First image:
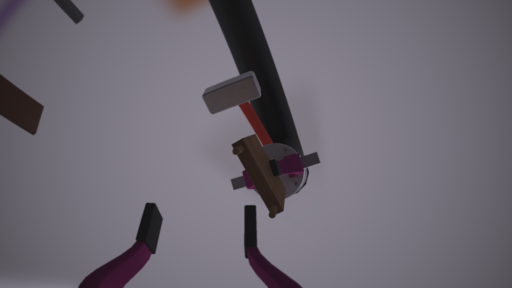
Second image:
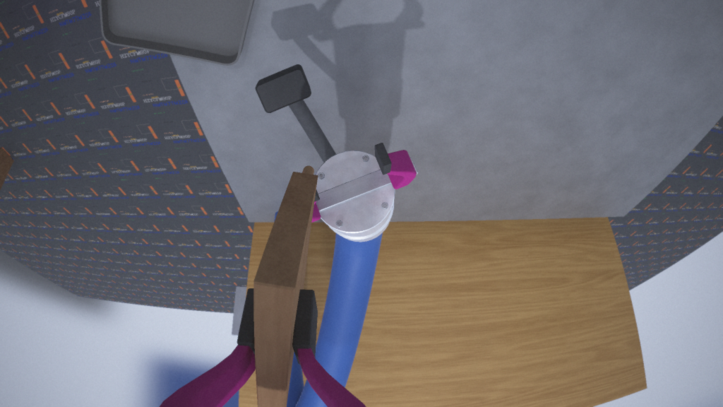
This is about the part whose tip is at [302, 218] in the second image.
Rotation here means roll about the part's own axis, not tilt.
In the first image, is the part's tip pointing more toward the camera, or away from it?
Toward

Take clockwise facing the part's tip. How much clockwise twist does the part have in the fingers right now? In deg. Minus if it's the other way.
-10

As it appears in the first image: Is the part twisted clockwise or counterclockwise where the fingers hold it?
Counterclockwise

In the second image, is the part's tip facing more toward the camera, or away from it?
Away

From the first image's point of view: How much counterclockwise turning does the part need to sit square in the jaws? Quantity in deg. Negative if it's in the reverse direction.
-10
